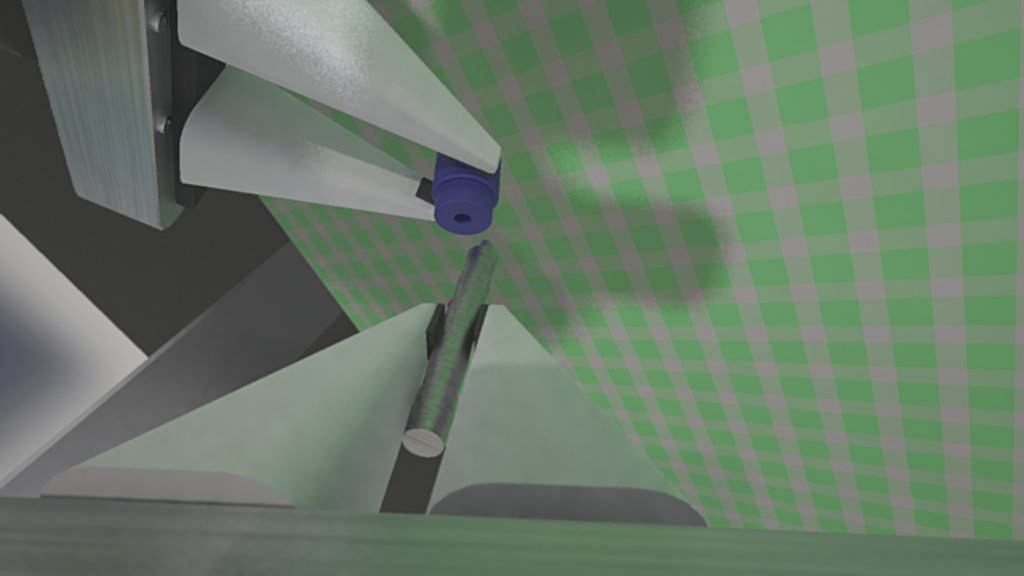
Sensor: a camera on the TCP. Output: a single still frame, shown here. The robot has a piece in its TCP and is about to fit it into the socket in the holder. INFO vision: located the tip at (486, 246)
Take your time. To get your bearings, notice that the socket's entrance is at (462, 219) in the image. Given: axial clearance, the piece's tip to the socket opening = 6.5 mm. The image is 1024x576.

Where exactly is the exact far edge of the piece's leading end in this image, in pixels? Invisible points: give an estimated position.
(485, 252)
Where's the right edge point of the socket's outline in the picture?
(471, 220)
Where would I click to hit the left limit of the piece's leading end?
(478, 244)
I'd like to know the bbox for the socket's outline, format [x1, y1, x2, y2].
[454, 214, 471, 224]
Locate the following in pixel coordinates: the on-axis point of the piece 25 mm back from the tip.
(469, 298)
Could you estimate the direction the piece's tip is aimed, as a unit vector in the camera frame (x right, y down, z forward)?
[0.14, -0.59, 0.80]
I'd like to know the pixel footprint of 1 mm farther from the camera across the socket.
2.1
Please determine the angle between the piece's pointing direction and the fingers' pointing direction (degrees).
15
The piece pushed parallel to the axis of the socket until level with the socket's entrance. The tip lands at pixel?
(487, 227)
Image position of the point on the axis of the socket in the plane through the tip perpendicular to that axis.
(460, 238)
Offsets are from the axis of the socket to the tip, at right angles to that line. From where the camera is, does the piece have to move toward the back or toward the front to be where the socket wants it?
front
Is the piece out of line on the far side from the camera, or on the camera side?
On the far side from the camera, 2.7 mm.
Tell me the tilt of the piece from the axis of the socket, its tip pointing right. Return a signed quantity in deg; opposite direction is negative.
+8
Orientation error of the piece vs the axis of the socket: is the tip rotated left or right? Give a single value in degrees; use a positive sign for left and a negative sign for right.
-8
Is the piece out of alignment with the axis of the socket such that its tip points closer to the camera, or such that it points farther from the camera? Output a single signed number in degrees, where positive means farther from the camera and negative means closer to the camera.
+24
